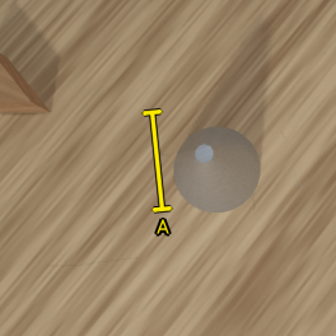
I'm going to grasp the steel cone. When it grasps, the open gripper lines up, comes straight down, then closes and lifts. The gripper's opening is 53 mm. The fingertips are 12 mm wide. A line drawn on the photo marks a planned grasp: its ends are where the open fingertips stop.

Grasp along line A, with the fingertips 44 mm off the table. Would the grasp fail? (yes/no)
yes
